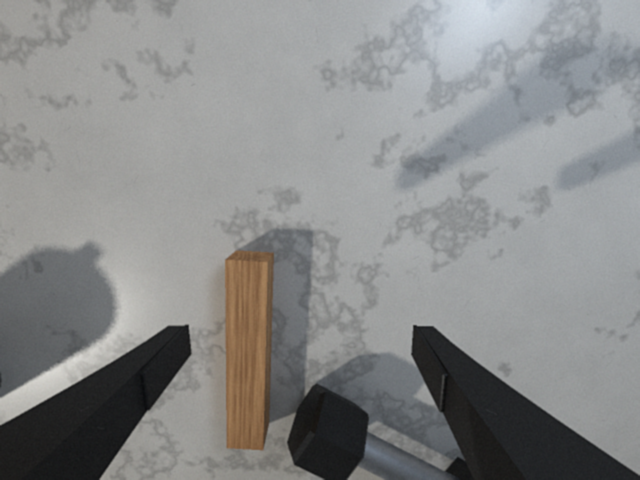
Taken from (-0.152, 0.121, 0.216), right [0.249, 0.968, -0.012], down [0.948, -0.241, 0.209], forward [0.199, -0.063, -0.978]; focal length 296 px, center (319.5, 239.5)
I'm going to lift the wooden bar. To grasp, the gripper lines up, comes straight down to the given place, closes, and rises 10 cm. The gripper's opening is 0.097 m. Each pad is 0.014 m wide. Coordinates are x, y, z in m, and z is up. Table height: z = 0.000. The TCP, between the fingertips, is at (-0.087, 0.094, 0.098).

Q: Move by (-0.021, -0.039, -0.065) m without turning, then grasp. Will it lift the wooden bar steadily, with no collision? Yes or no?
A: No
